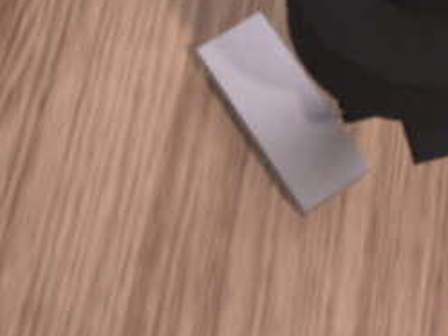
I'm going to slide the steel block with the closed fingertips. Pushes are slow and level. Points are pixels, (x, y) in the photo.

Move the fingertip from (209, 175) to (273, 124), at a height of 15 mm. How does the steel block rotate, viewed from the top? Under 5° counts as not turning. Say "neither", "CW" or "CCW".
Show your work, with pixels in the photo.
In the photo, it goes mostly right.
The center of mass is at (282, 116).
The push's line passes through the center of mass.
Pushing right, through the center of mass, slides it with almost no turn.
Answer: neither
